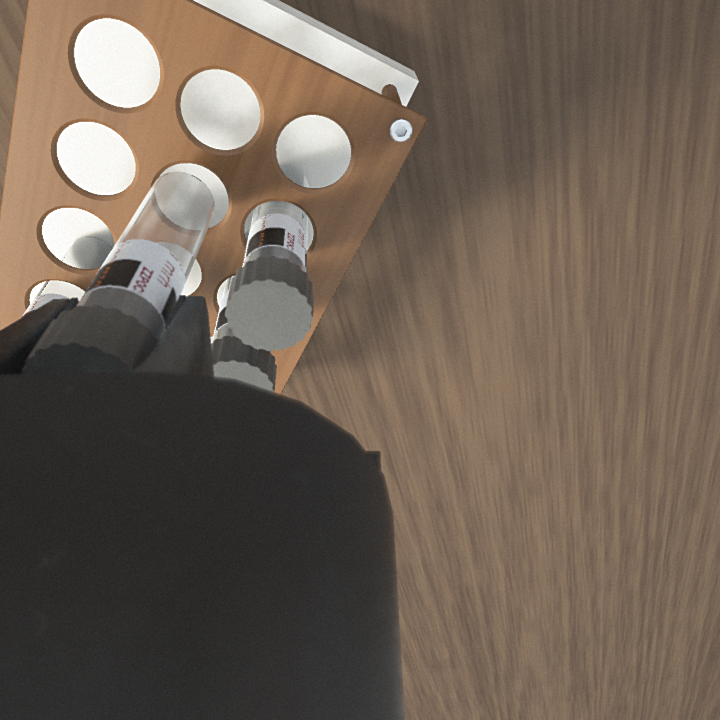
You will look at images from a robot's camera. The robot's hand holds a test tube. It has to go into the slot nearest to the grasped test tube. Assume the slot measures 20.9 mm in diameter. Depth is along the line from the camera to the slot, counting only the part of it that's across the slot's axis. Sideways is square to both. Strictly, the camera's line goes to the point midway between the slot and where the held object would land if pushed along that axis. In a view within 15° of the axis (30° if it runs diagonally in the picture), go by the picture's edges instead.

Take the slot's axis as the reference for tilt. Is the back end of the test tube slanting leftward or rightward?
It slants leftward.
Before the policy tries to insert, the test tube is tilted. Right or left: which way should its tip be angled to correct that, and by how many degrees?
Left, 2 degrees
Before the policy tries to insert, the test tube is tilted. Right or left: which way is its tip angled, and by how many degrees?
Right, 2 degrees
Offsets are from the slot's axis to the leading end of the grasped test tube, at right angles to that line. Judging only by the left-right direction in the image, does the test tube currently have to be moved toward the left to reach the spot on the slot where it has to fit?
No
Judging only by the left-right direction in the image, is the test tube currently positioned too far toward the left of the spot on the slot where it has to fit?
Yes
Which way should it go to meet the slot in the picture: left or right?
Right
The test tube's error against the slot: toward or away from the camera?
Toward
